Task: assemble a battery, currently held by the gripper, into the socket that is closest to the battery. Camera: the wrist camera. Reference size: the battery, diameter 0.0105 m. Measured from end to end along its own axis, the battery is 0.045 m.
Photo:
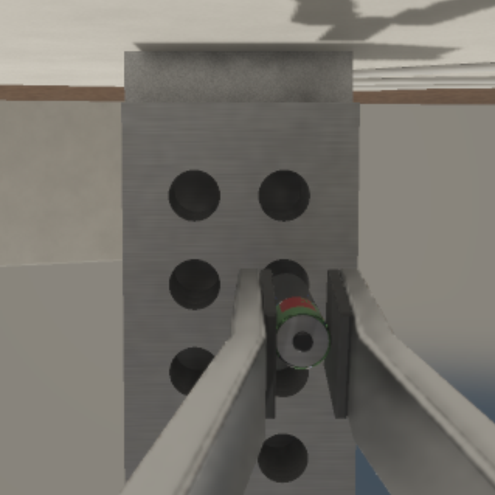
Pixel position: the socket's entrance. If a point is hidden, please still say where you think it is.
(283, 284)
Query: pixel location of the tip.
(285, 295)
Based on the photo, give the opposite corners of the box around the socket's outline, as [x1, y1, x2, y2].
[258, 259, 309, 309]
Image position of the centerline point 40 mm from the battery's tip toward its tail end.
(300, 336)
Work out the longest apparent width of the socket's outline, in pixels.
51 px
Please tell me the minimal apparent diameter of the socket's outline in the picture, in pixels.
50 px
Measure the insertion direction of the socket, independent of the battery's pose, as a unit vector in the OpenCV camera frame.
[0.00, -0.08, 1.00]
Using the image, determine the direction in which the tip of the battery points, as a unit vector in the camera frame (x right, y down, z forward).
[0.00, -0.08, 1.00]
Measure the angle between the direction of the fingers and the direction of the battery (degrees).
13.8 deg
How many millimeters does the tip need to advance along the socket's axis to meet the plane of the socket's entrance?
Can't tell exactly from nearly end-on: about 0 to 18 mm. A look from the side would settle it.
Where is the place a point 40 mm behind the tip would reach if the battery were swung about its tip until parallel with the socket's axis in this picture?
(300, 336)
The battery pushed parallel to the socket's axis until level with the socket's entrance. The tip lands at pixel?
(282, 288)
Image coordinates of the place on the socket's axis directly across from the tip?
(286, 292)
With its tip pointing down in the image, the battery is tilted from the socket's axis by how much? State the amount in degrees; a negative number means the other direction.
0.0
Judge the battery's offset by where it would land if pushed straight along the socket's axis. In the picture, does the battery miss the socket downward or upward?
It misses downward in the picture.
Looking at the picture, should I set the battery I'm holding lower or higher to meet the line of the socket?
higher
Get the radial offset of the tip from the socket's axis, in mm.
0.9 mm
